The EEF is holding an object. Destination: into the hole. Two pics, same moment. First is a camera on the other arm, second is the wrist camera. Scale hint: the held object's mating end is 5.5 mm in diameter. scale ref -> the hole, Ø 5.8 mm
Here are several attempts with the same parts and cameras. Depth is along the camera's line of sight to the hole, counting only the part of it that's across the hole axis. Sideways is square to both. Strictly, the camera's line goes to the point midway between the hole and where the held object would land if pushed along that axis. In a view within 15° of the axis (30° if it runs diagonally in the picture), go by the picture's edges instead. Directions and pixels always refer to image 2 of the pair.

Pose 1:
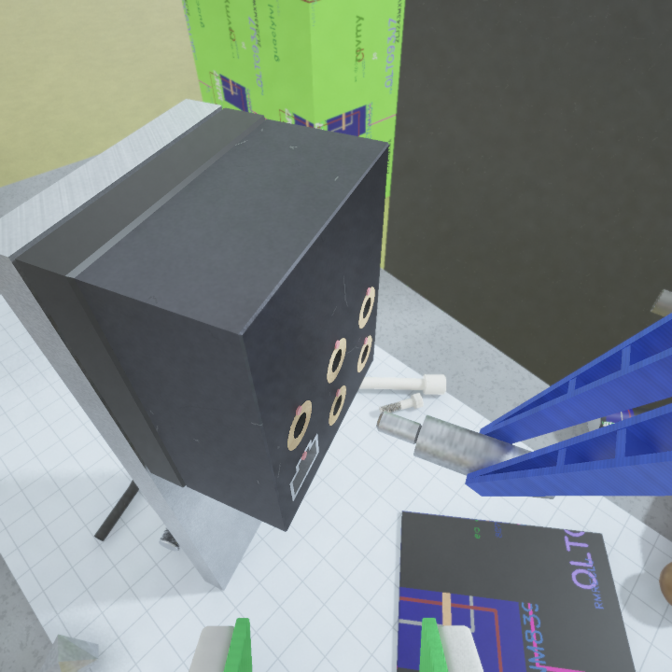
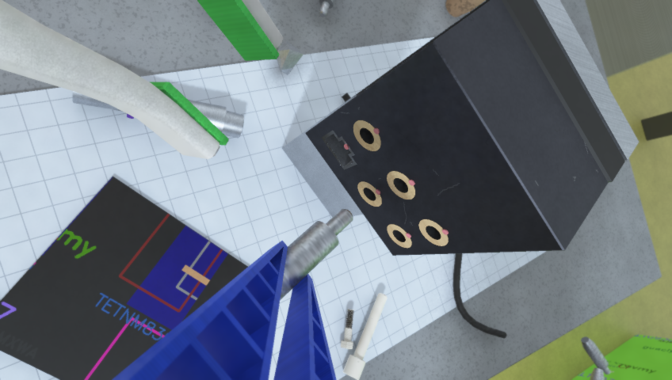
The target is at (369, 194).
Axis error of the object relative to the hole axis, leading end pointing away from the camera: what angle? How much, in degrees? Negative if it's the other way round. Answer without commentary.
0
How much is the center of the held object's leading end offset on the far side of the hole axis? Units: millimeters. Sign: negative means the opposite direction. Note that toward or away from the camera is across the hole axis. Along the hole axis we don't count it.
-0.1
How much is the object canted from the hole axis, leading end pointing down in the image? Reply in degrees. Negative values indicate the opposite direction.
0
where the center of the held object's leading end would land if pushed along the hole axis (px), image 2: (369, 194)
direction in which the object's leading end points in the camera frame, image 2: [0.67, -0.58, 0.46]

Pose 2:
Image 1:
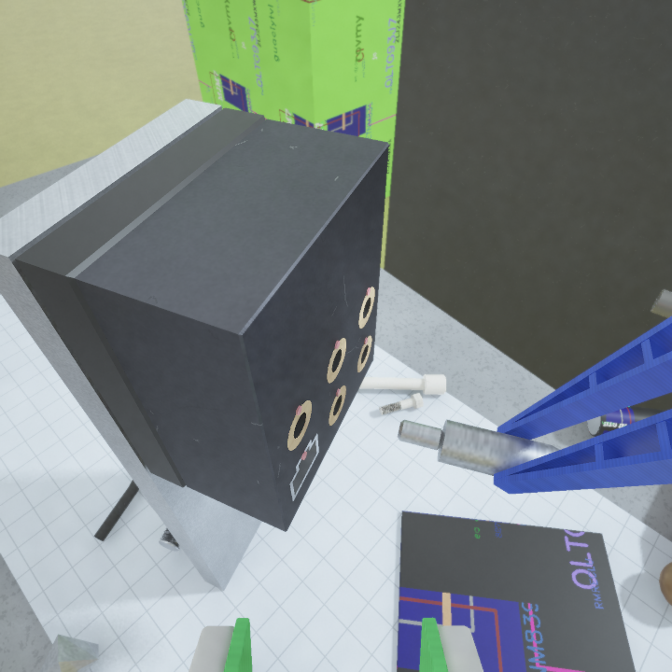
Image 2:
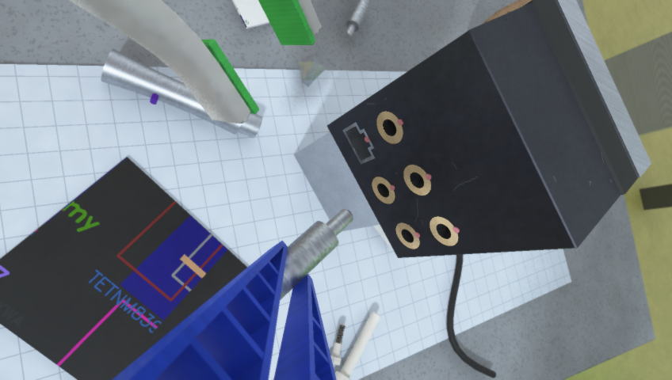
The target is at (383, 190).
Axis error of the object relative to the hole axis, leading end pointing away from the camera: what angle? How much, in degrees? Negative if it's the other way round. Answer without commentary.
-4
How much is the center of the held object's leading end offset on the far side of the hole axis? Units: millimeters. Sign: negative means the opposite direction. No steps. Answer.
1.1
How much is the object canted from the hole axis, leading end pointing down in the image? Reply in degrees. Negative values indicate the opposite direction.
-8
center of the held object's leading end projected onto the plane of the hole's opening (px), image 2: (381, 191)
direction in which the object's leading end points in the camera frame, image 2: [0.67, -0.58, 0.46]

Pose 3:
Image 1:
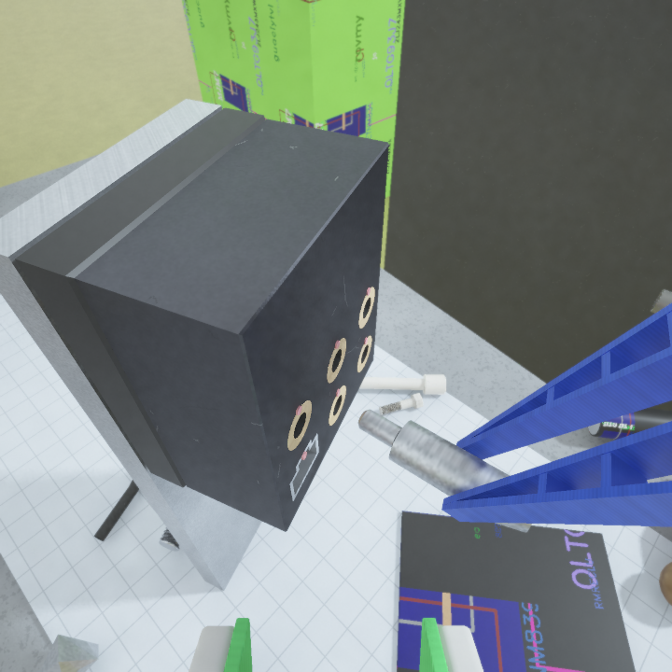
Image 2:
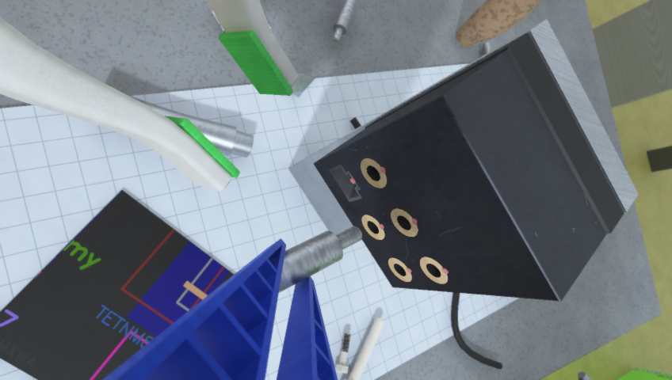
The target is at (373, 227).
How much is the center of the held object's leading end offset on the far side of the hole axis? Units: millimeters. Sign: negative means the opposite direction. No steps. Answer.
-4.4
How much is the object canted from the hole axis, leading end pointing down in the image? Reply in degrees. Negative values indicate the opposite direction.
11
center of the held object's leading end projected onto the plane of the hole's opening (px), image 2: (374, 219)
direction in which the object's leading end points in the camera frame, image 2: [0.80, -0.34, 0.50]

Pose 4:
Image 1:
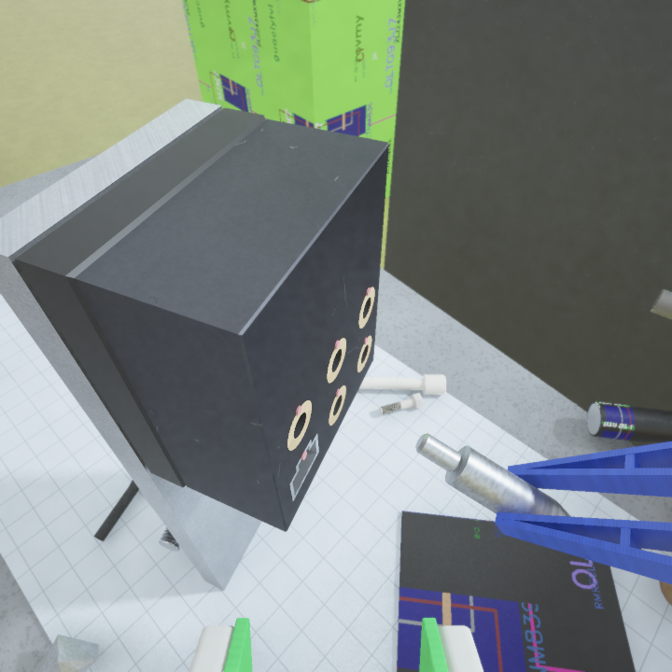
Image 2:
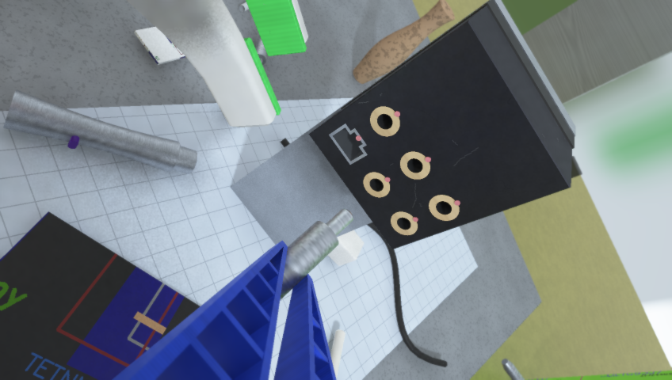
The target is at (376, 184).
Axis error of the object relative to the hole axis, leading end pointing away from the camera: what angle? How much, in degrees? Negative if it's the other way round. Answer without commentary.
-20
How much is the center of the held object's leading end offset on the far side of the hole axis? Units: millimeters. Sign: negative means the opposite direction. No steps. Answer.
-0.2
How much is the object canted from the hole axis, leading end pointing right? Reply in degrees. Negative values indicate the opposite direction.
8
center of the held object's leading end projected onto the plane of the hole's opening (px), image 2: (373, 182)
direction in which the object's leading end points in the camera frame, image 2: [0.67, -0.58, 0.46]

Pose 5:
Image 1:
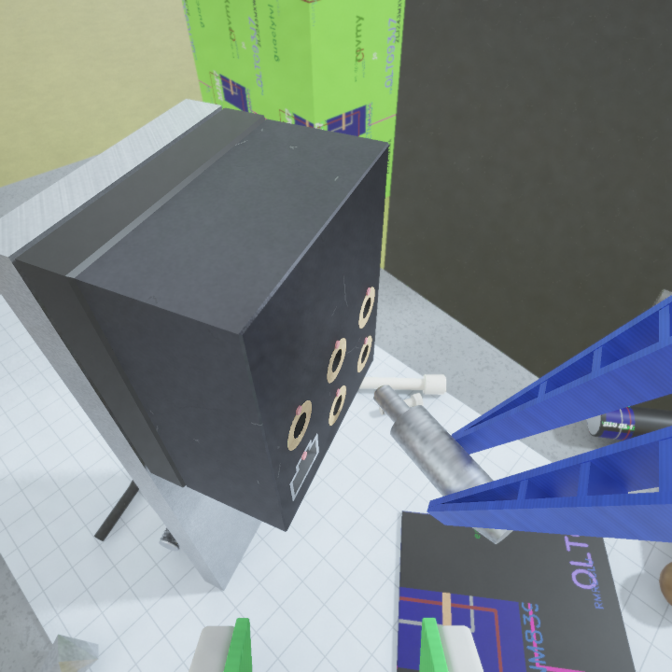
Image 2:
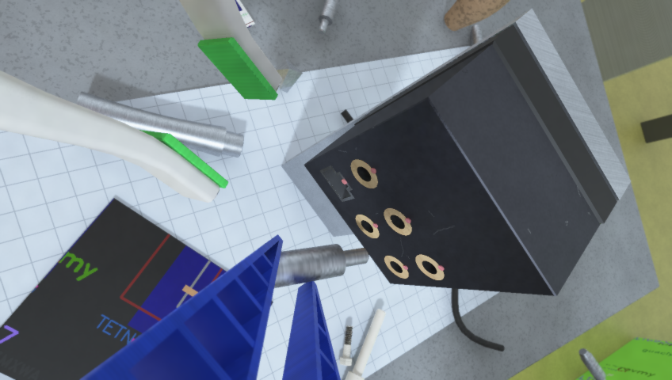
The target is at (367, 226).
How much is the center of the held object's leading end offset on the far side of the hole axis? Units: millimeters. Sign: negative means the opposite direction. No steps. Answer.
-2.3
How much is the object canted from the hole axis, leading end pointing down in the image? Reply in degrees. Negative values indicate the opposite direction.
30
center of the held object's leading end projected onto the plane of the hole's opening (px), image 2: (382, 238)
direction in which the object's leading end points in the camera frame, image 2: [0.88, -0.06, 0.47]

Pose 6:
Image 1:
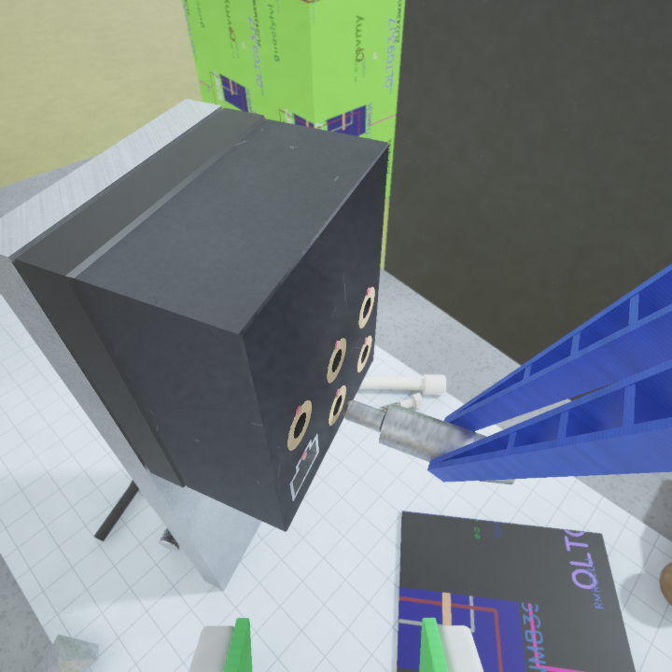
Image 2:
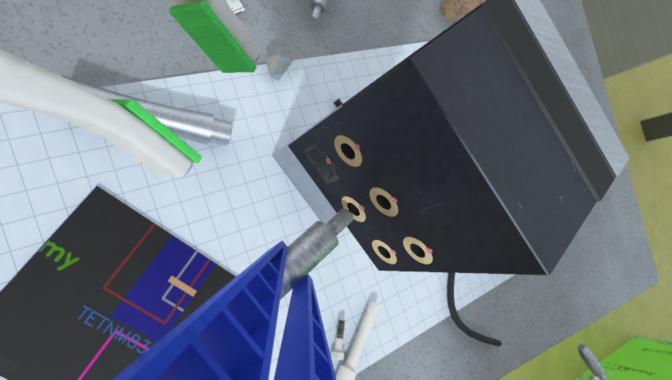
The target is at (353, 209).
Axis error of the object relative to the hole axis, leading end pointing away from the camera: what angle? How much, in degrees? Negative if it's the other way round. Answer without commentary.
0
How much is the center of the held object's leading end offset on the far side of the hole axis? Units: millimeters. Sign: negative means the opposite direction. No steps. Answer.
0.0
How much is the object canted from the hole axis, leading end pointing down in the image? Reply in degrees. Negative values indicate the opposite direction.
0
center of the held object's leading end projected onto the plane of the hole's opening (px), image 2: (353, 209)
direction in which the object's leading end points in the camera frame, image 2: [0.67, -0.58, 0.46]
